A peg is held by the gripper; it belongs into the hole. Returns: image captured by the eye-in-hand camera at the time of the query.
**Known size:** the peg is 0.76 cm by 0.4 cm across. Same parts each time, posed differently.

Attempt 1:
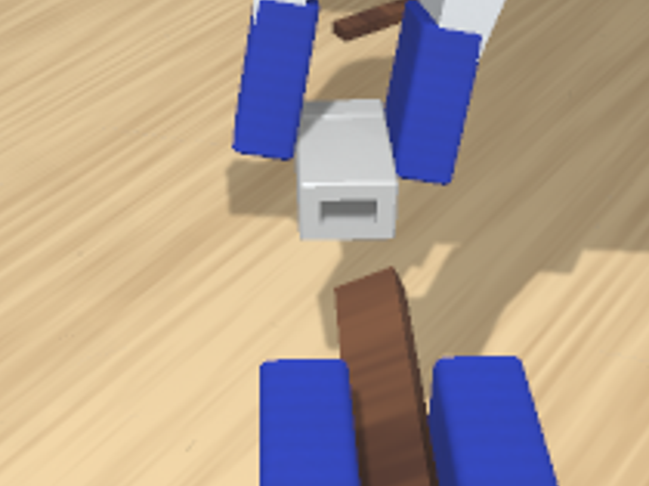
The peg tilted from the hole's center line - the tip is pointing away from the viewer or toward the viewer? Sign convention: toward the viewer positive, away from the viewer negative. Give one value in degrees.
0

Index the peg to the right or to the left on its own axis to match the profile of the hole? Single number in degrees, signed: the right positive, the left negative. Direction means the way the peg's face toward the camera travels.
25

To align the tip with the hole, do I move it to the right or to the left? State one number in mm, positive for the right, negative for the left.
-2
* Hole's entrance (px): [348, 213]
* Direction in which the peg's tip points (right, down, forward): [-0.01, -0.55, 0.83]

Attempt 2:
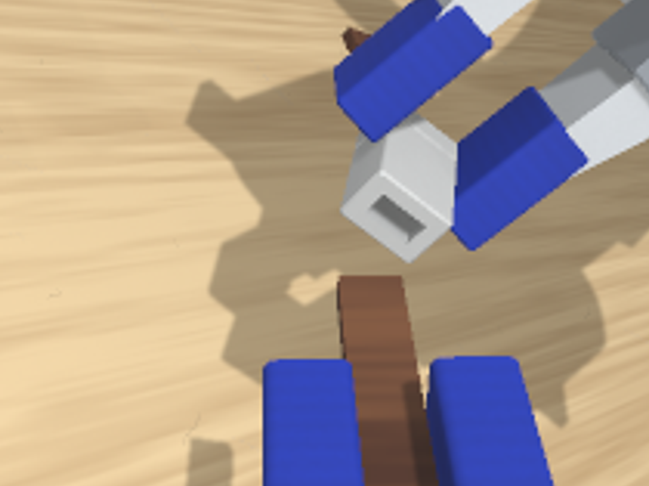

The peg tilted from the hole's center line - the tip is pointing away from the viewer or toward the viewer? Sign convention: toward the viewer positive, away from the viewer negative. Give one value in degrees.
1

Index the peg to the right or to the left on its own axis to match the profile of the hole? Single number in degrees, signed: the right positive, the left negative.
37

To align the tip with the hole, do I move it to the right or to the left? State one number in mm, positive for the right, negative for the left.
2
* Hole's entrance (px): [395, 219]
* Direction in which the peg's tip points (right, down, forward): [-0.01, -0.55, 0.83]

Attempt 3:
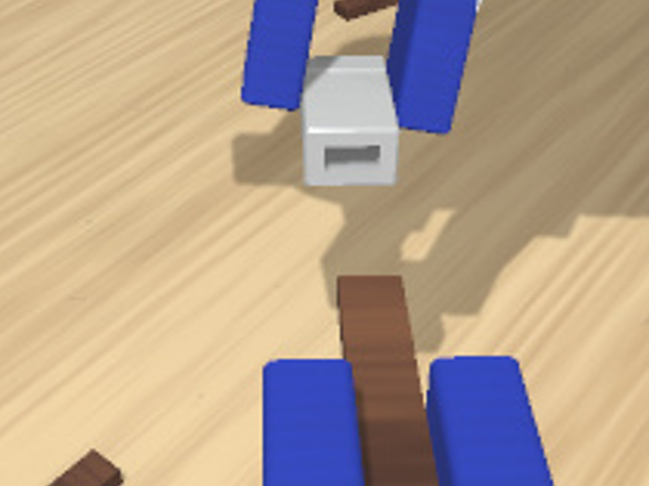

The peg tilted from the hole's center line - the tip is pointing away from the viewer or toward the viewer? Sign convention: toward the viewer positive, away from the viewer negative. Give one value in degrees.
0

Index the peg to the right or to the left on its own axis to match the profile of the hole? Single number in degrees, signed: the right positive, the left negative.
0

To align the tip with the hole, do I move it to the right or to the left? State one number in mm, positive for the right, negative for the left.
0
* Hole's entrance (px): [351, 159]
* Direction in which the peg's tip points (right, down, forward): [-0.01, -0.55, 0.83]

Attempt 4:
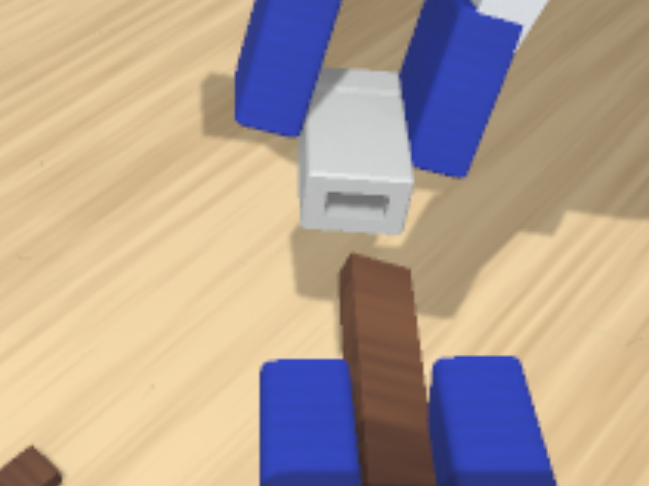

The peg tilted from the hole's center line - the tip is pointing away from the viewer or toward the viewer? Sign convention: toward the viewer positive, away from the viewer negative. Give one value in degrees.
0

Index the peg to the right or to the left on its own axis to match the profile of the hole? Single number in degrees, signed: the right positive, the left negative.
-16

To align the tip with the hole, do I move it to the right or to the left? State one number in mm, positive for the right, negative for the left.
-1
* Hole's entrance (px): [356, 206]
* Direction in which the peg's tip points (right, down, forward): [0.00, -0.66, 0.75]

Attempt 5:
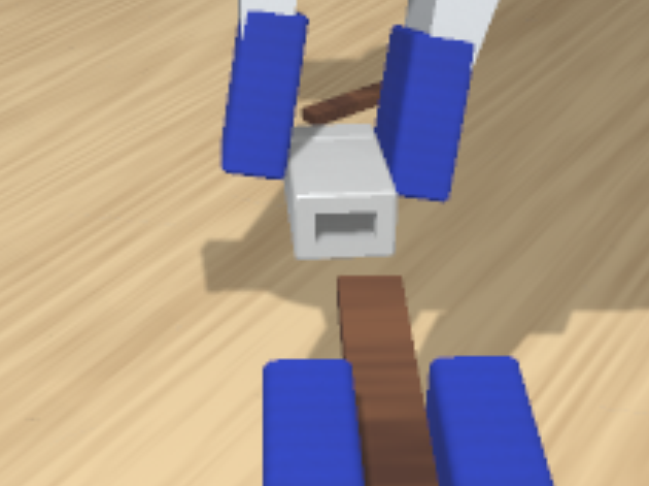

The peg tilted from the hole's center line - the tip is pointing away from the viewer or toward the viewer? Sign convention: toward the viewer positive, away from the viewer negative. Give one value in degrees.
7

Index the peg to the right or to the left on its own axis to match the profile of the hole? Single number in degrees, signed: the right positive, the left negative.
0

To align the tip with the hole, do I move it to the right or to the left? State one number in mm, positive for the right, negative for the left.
-1
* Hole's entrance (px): [345, 227]
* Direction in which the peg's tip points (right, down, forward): [-0.01, -0.55, 0.83]
